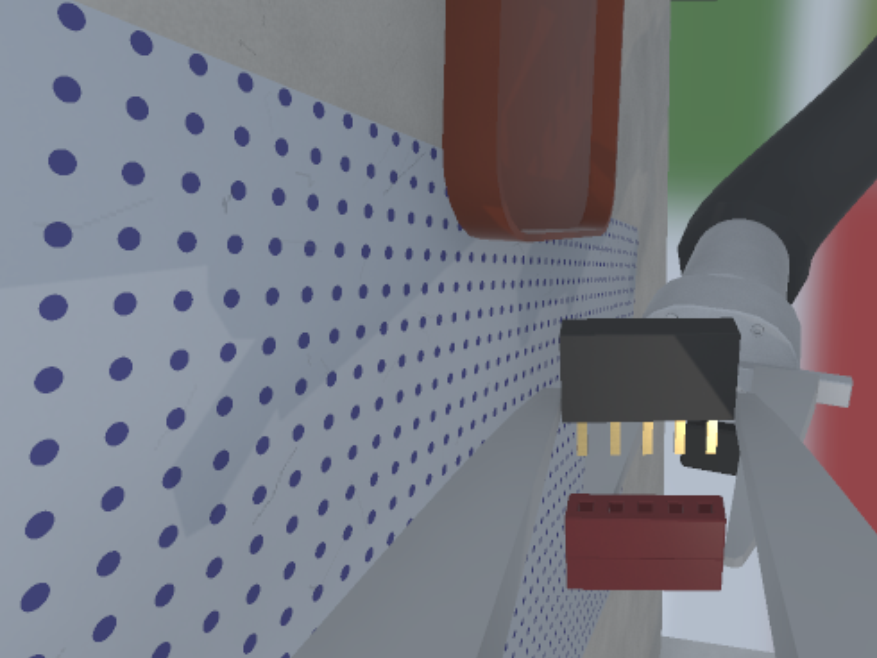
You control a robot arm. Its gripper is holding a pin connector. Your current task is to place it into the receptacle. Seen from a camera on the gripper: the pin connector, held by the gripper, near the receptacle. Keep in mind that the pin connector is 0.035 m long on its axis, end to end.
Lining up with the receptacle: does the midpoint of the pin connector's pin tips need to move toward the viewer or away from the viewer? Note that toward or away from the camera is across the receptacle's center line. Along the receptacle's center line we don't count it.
away

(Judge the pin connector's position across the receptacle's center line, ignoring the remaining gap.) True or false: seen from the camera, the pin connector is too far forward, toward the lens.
True

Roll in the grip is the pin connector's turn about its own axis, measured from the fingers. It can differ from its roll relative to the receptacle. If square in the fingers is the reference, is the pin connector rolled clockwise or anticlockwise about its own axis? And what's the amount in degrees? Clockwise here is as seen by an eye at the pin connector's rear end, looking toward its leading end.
anticlockwise, 4.4°

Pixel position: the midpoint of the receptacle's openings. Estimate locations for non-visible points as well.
[645, 506]

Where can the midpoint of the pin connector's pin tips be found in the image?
[647, 451]

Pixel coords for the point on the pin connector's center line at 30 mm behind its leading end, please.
[649, 343]

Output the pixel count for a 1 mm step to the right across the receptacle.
3.7

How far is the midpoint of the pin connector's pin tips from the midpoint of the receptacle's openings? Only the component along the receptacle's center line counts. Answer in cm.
2.02 cm

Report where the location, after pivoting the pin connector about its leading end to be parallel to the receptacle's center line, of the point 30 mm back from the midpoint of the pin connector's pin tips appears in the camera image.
[649, 343]

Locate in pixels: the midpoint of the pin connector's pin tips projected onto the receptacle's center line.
[647, 442]
